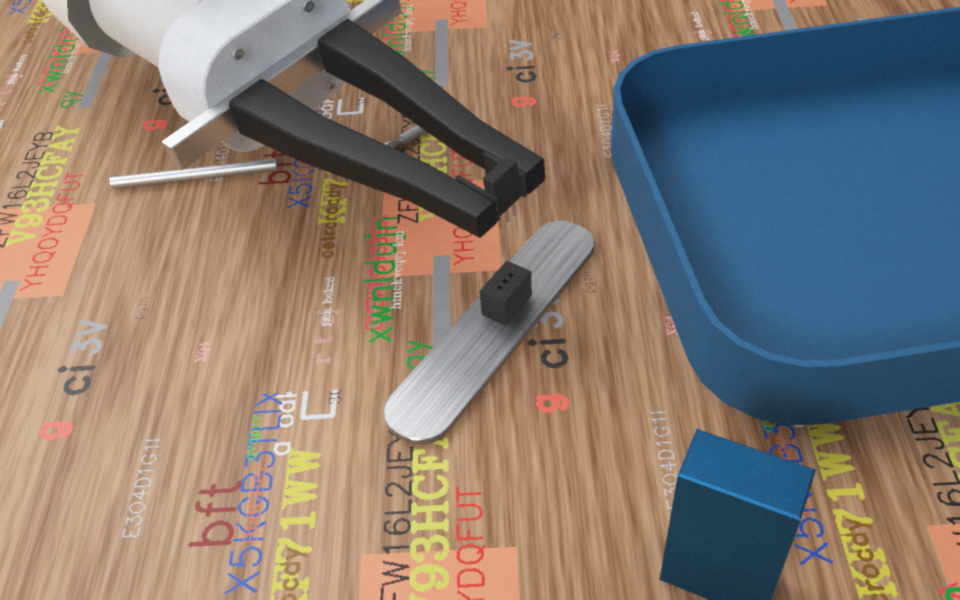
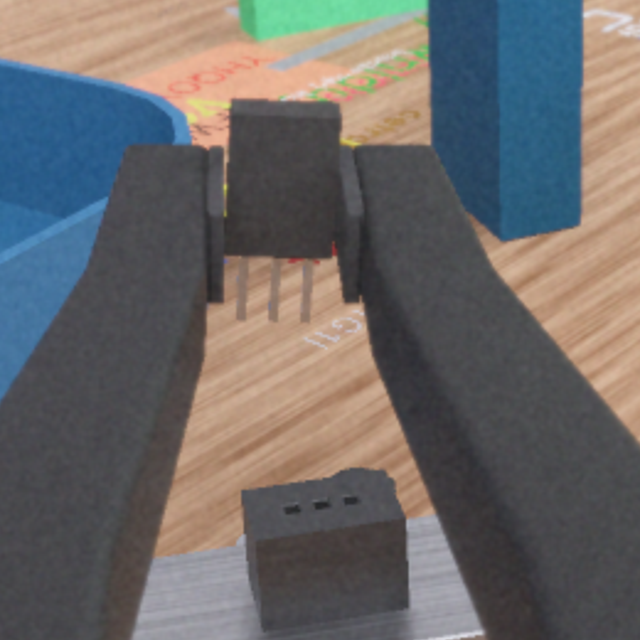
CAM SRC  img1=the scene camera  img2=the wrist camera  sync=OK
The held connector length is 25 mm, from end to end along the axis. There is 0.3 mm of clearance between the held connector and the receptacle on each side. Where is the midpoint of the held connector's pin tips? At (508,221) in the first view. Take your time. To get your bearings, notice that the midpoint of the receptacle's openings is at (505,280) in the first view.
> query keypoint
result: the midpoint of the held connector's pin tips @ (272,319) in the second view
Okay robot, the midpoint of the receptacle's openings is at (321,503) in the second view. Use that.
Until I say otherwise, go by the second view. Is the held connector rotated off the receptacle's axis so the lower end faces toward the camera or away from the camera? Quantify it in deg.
1° toward
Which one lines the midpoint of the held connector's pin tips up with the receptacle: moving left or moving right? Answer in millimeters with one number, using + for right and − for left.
+4.0
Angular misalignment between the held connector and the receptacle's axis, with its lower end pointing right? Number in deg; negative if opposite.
-7
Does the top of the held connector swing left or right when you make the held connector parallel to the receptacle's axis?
left
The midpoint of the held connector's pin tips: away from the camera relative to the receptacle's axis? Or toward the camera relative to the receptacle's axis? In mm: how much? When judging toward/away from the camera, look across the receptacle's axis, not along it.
1.2 mm toward
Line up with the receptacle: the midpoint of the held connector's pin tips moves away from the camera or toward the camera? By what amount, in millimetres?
1.2 mm away
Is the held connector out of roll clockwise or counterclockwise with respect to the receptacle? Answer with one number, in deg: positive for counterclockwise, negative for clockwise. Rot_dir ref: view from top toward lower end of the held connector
-8
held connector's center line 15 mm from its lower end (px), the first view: (503,190)
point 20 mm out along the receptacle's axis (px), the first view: (503,240)
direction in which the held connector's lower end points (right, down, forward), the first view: [0.13, 0.59, 0.79]
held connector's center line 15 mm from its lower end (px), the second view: (280,193)
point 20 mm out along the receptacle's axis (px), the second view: (311,353)
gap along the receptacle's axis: 25.2 mm
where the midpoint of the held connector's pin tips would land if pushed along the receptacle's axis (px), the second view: (287,511)
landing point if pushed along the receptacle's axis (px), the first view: (510,273)
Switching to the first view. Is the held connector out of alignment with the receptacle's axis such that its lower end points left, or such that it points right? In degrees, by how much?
4° right
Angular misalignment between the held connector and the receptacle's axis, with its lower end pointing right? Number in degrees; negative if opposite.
+4
